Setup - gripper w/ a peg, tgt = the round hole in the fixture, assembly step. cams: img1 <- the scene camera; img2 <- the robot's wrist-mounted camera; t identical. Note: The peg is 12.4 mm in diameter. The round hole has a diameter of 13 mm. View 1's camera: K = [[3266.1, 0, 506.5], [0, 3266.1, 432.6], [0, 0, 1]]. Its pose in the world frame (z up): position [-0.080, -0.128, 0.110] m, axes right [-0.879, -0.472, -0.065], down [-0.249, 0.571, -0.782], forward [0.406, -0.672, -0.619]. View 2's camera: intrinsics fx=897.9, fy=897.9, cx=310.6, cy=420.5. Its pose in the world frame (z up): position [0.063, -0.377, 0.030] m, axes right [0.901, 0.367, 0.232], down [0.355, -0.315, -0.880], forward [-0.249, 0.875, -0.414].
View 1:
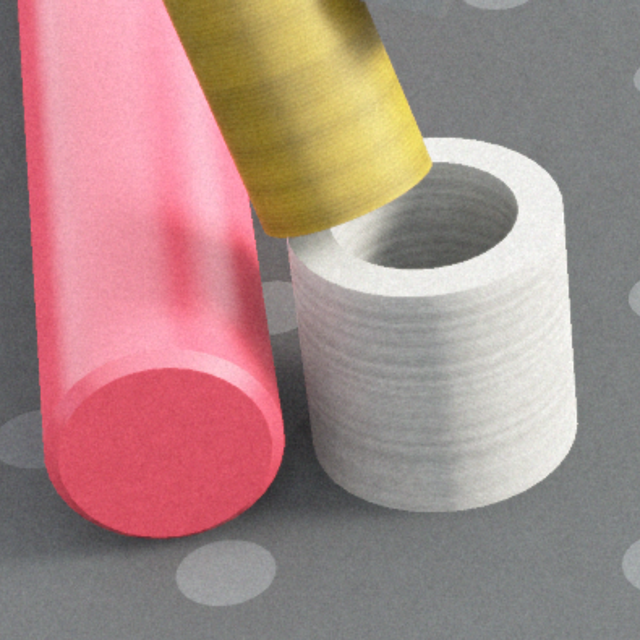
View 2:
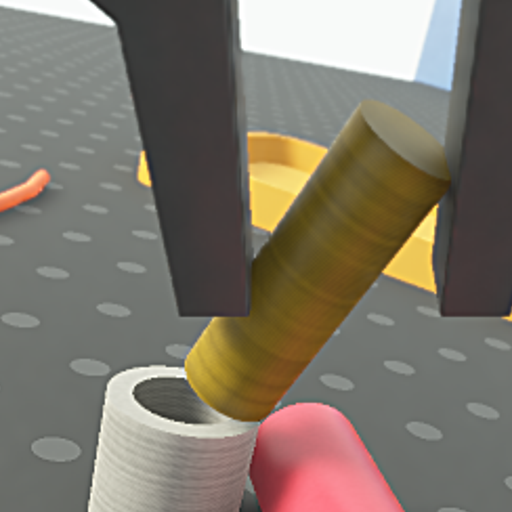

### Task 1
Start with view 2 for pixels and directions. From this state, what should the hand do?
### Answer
Swing the peg's rear end 19 deg left and 14 deg farther from the camera, pivoting on its tip. Move the peg 5 mm left and 1 mm closer to the camera. Then slide it straight in.
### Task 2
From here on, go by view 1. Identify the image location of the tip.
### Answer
(347, 195)
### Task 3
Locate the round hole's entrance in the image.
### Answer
(424, 214)
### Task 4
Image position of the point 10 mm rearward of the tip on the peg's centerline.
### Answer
(290, 62)
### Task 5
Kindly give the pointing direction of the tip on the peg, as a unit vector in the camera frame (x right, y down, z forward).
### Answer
[0.37, 0.86, 0.35]
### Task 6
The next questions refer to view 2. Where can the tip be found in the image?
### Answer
(229, 383)
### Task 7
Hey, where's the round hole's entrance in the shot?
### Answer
(185, 399)
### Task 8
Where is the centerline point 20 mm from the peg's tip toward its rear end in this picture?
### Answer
(316, 265)
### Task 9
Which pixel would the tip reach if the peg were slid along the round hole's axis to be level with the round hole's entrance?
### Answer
(225, 402)
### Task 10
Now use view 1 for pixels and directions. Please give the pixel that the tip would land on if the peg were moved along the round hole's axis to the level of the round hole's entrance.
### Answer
(351, 227)
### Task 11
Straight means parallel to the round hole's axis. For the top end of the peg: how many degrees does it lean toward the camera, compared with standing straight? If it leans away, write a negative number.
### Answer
-18°
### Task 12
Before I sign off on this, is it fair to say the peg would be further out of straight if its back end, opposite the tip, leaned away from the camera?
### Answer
Yes
